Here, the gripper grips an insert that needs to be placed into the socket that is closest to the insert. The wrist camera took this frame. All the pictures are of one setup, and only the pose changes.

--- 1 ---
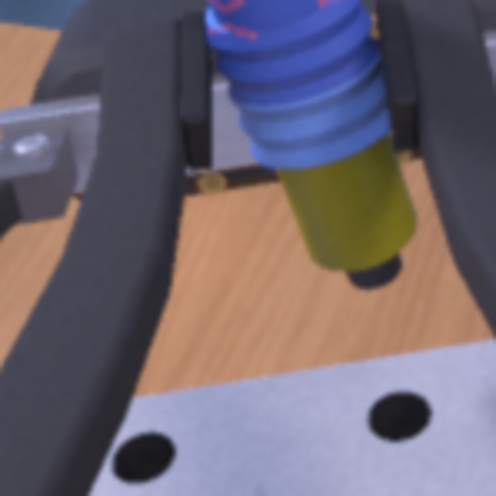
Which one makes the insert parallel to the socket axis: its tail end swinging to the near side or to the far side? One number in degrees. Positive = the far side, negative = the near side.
-6
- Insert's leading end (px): (376, 272)
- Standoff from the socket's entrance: 11.5 mm

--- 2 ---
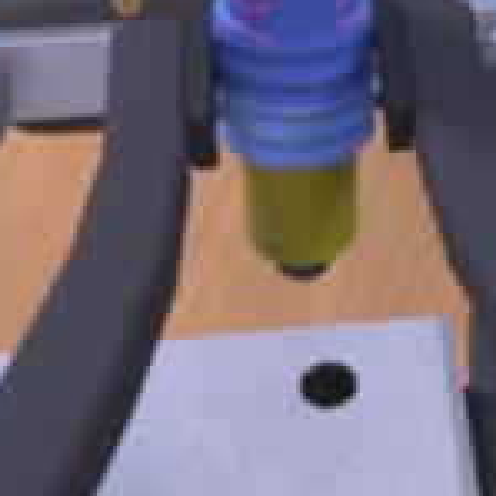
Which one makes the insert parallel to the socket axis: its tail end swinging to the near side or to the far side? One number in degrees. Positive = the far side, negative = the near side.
-2
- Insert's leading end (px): (303, 261)
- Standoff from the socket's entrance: 19.4 mm

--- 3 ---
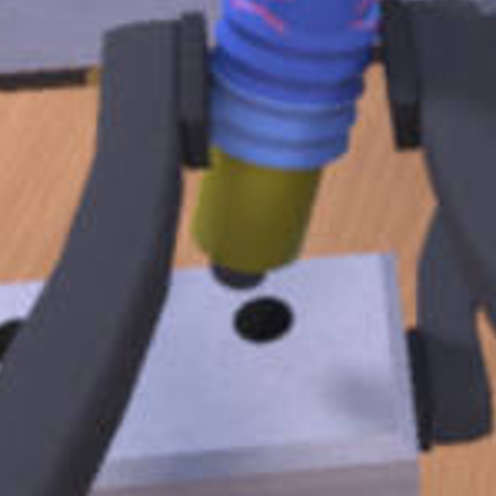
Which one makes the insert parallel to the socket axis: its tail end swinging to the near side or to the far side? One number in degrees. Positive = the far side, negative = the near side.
-5
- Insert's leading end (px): (237, 272)
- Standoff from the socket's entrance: 9.6 mm
